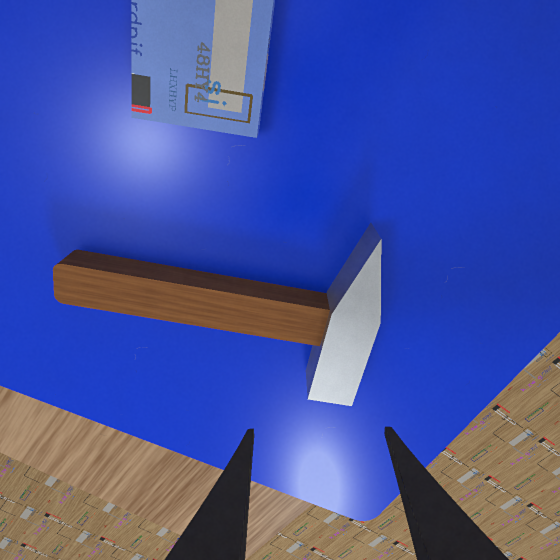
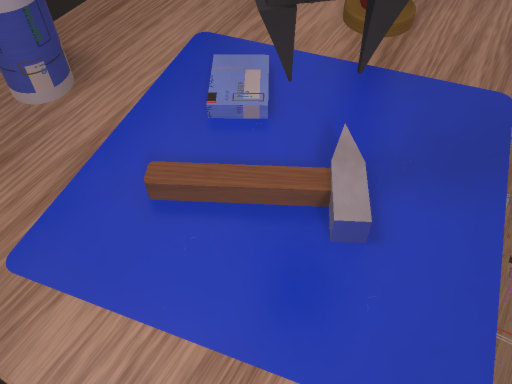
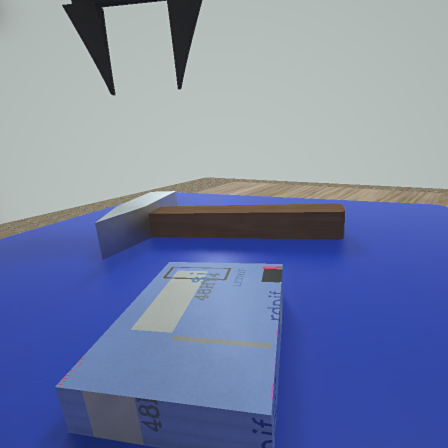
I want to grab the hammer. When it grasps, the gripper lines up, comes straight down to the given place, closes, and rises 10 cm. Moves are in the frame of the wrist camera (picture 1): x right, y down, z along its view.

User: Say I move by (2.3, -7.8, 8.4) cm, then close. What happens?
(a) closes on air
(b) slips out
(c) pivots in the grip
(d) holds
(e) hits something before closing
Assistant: c

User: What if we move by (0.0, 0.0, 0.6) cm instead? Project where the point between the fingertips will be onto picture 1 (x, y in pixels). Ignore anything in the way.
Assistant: (317, 425)
